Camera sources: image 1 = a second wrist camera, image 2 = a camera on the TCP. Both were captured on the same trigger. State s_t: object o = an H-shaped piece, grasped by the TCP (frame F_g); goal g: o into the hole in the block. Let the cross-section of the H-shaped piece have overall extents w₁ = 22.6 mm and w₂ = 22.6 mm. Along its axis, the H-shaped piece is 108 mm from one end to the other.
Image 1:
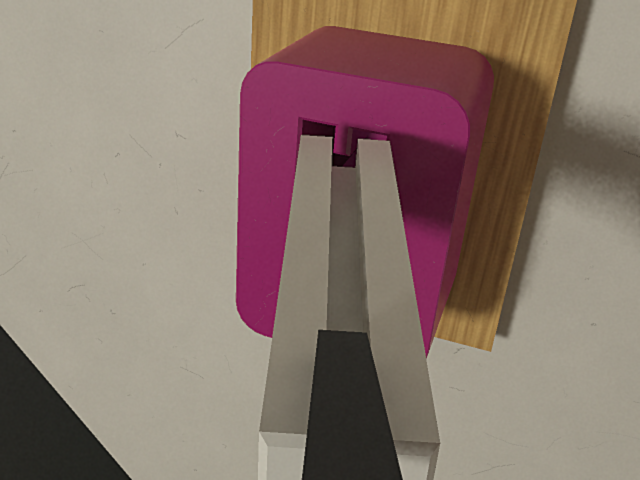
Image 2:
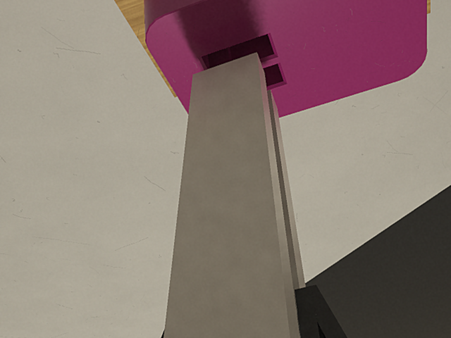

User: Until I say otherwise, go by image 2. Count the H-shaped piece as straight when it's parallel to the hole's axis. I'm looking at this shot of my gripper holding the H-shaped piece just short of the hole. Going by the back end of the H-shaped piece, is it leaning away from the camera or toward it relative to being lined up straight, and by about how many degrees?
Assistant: Toward the camera, 17°
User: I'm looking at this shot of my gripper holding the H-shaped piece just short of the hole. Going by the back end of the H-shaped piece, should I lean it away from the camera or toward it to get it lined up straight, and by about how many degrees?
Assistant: Away from the camera, 17°
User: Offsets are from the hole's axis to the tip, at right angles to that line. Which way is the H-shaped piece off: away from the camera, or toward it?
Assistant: toward
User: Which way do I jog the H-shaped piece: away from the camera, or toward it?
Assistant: away
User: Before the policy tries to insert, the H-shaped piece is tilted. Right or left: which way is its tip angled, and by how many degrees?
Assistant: Right, 4 degrees
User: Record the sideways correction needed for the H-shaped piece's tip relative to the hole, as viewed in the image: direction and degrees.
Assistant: Left, 4°
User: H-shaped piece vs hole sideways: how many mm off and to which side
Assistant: 4.2 mm, left
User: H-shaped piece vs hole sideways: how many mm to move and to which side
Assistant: 4.2 mm, right
